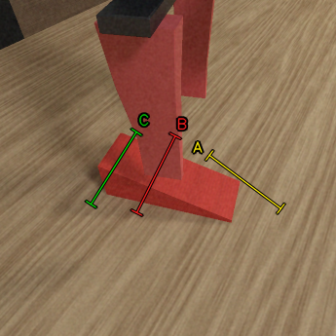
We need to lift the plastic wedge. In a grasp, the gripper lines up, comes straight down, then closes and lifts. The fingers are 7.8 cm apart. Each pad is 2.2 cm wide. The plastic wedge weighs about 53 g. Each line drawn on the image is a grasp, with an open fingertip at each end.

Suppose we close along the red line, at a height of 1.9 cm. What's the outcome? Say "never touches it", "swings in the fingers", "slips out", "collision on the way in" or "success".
success
